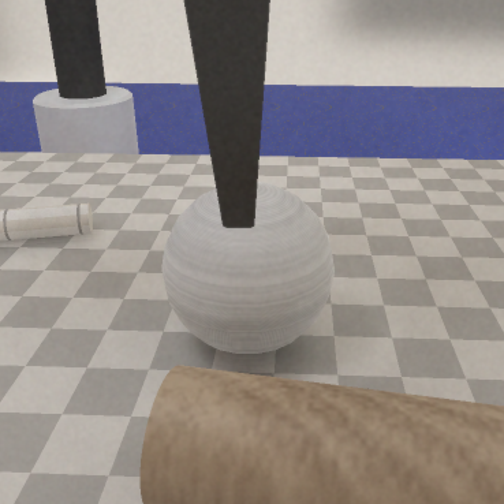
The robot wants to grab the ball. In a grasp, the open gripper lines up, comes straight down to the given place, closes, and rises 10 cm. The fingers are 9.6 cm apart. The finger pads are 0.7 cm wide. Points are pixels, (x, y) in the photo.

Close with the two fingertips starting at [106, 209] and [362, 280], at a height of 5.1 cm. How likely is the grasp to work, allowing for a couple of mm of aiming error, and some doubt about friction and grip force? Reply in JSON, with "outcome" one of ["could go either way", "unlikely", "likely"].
{"outcome": "unlikely"}
